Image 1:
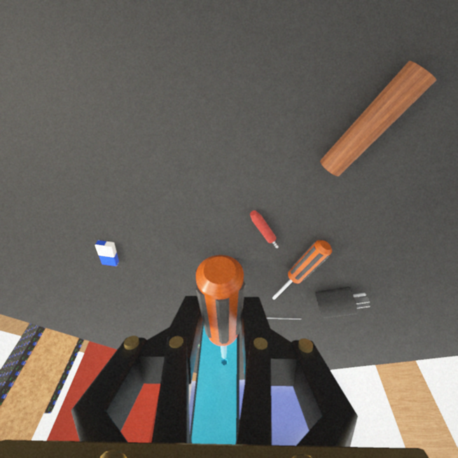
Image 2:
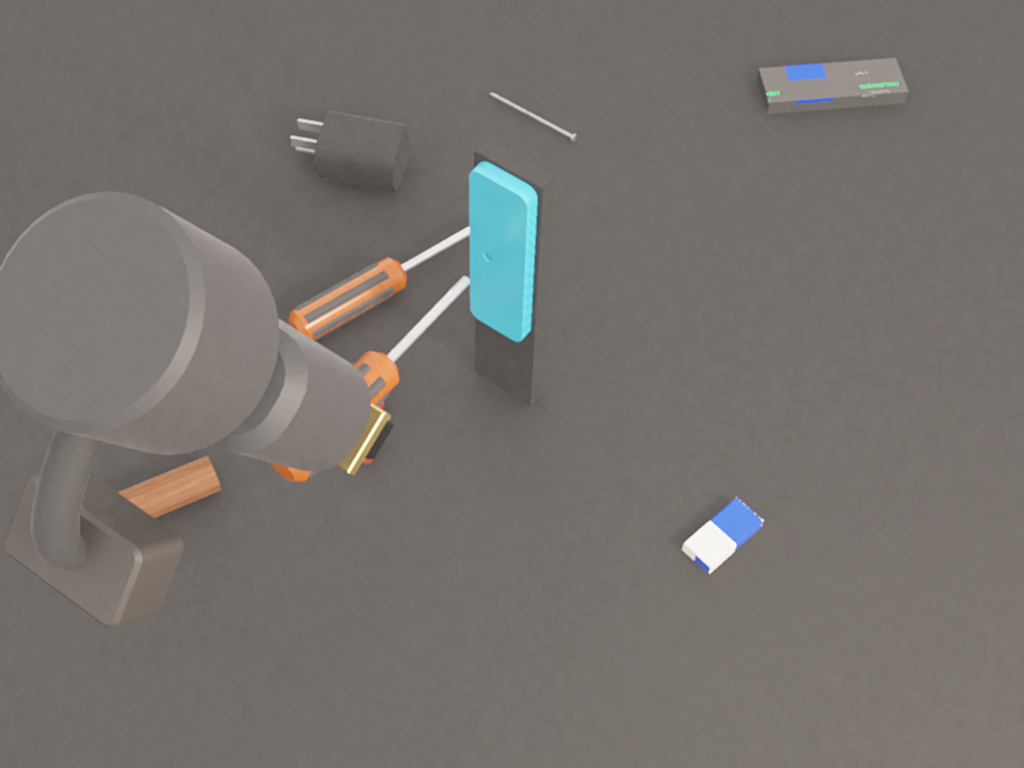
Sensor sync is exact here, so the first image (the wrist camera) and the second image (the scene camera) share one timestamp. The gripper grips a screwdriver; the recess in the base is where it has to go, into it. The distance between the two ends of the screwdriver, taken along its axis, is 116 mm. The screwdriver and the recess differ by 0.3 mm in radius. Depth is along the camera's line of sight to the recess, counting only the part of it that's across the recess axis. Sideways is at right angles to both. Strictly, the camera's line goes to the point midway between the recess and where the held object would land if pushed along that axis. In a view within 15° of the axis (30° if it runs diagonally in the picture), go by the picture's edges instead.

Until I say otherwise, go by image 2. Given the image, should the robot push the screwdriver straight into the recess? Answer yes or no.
Yes. It's lined up and straight, so guide it straight in.
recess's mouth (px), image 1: (224, 361)
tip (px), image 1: (224, 356)
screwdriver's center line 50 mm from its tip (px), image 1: (222, 333)
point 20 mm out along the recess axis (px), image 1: (224, 354)
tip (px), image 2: (467, 279)
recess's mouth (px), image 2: (487, 257)
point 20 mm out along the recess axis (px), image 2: (459, 287)
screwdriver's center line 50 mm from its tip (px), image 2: (392, 357)
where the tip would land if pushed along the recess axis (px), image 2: (487, 257)
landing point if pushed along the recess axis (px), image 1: (224, 361)
